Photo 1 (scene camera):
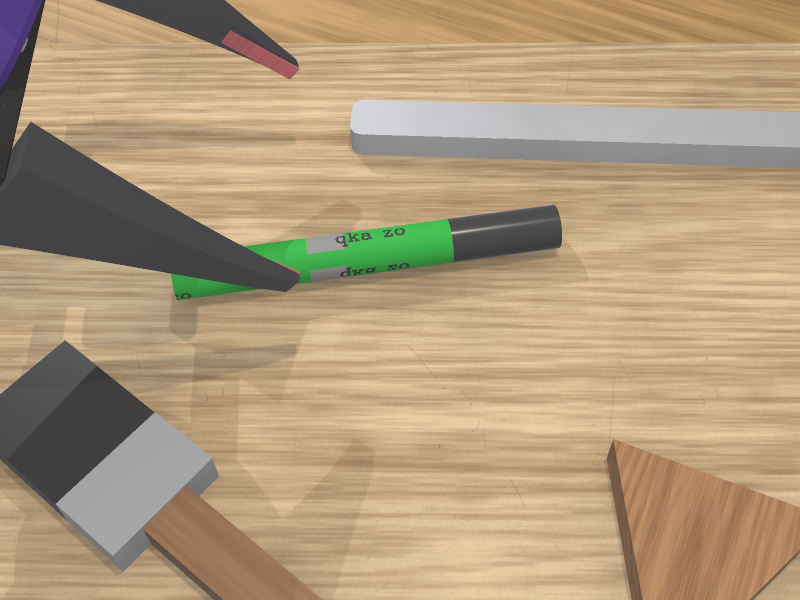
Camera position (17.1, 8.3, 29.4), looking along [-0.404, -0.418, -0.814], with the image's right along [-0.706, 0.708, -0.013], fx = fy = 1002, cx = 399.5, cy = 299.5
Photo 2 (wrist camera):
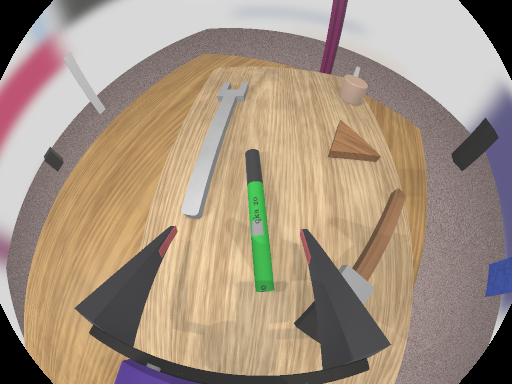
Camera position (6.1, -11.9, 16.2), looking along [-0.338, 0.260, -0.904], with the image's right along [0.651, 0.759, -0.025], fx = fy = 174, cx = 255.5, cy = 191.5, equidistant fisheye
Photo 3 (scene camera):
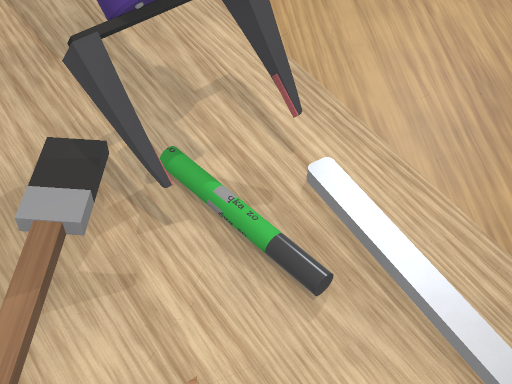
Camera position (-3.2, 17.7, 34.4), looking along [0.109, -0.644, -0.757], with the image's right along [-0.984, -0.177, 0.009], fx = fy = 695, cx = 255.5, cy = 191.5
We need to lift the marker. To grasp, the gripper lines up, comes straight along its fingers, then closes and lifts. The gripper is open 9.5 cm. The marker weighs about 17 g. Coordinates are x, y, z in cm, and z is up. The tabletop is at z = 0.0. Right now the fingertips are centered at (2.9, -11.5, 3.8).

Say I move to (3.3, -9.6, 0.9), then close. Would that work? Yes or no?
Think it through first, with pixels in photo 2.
Open fingertips: (207, 226) and (310, 227)
Their height above the table: 0.9 cm
Way in: clear.
The fingers overlap it by 1.4 cm from their tips.
Width at the pads: 1.5 cm
Once gripped, the pads press on it about 5° from head-on.
Weight: about 17 g
Center of mass: (257, 213)
The pads can hold that.
Answer: Yes

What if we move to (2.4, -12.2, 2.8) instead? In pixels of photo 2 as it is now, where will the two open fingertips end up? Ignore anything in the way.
(172, 231) and (286, 235)

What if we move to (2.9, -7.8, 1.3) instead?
(219, 210) and (321, 210)

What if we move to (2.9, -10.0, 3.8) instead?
(190, 217) and (313, 218)

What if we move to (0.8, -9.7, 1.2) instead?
(192, 207) and (291, 208)

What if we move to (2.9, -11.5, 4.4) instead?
(173, 226) and (302, 229)

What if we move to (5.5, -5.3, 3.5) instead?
(257, 205) and (365, 204)
